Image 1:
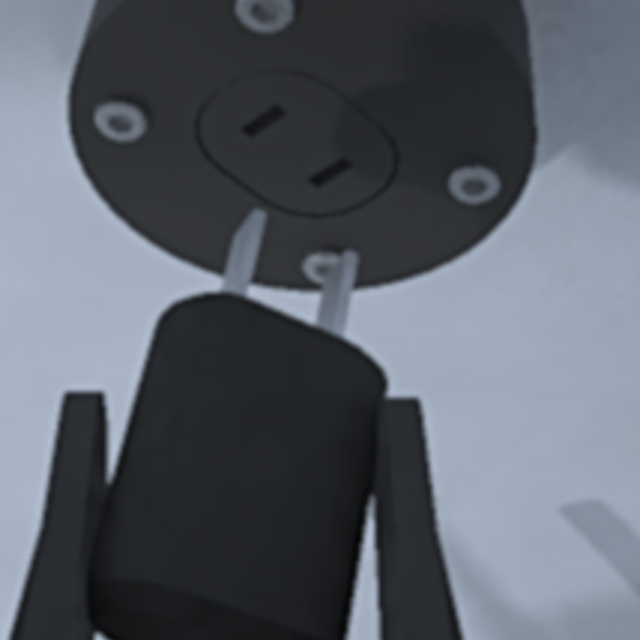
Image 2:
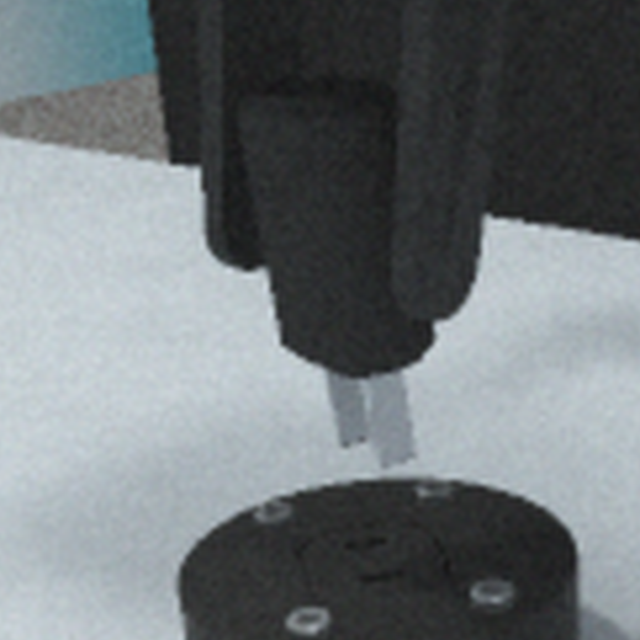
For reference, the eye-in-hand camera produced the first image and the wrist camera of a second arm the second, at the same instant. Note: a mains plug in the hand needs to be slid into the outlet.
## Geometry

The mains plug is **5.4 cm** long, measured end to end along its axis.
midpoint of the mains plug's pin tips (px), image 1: (296, 243)
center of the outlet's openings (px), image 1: (297, 147)
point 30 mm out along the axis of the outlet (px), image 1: (277, 324)
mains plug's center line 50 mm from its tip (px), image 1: (214, 617)
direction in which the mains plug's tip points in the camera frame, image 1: [0.19, -0.82, 0.54]
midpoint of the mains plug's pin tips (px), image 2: (376, 452)
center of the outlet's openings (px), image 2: (373, 560)
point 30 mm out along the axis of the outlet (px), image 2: (358, 380)
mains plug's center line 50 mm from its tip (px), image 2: (319, 118)
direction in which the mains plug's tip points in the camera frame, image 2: [0.13, 0.89, 0.43]
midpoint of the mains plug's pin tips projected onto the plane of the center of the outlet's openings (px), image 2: (385, 558)
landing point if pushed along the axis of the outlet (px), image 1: (307, 141)
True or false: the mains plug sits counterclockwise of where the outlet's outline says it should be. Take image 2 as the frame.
True.
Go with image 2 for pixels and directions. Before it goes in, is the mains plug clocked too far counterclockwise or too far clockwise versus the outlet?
counterclockwise
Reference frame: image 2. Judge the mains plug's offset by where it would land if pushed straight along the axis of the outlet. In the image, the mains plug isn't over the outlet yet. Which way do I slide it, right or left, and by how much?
Left, 1.8 mm
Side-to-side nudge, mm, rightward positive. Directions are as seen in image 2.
-1.8 mm
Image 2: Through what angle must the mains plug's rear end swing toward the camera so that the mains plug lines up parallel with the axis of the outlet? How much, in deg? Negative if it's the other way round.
+2
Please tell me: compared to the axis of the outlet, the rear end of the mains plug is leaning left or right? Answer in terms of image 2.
left
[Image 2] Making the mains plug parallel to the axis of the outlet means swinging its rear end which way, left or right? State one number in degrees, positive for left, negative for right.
-5
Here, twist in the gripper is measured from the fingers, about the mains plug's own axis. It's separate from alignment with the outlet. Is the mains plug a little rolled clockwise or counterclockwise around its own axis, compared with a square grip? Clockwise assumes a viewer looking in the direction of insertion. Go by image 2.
clockwise
